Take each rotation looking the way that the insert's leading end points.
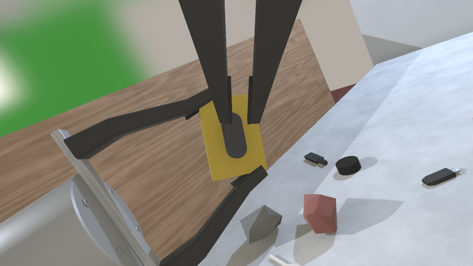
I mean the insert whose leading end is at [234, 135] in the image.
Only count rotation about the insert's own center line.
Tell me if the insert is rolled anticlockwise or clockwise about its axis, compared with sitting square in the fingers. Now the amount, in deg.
24° anticlockwise
